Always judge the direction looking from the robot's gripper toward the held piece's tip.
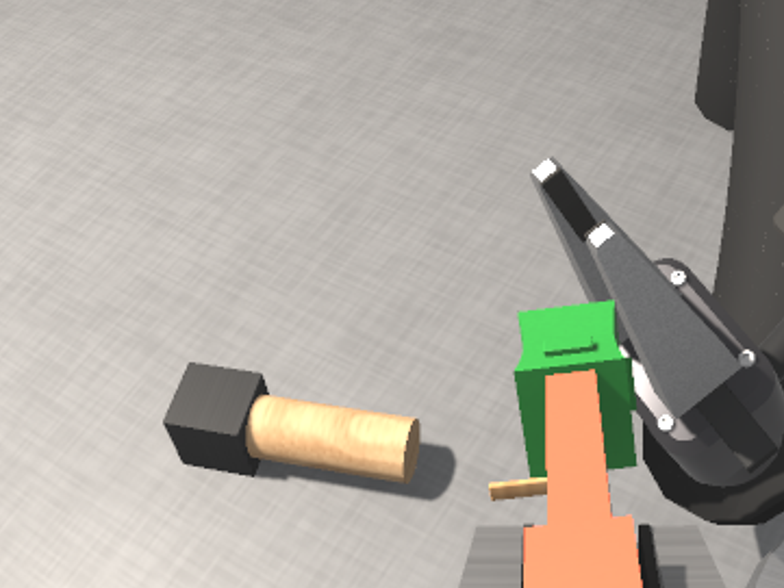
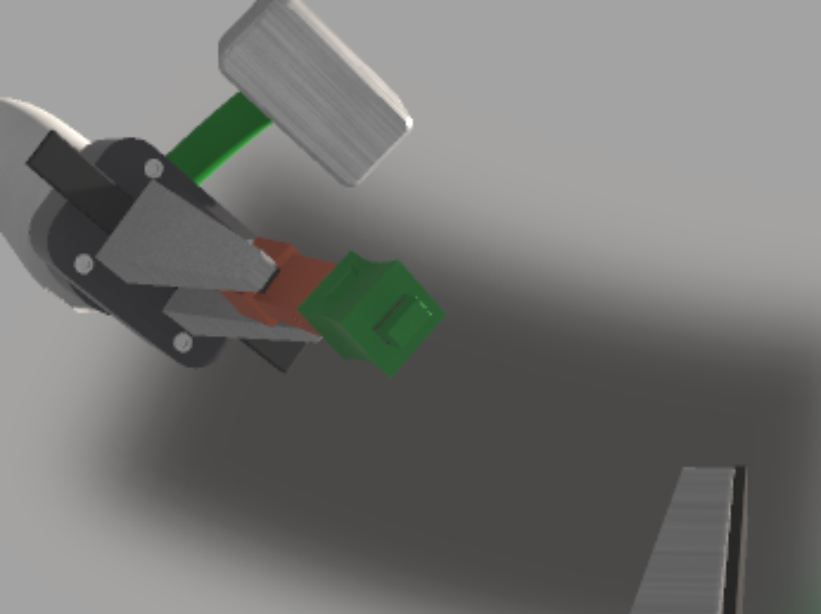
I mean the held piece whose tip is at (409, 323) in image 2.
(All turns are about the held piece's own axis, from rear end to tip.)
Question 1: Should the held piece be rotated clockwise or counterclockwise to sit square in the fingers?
Clockwise
